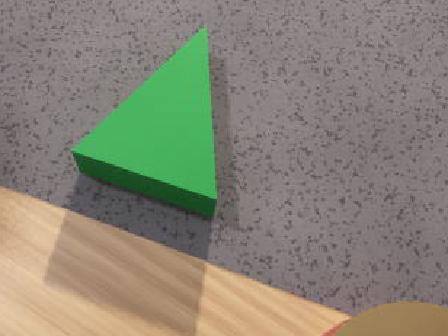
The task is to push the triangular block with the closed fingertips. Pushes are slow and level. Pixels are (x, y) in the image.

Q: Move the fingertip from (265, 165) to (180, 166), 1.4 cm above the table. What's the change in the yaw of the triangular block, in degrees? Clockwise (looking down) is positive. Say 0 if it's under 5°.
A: 31
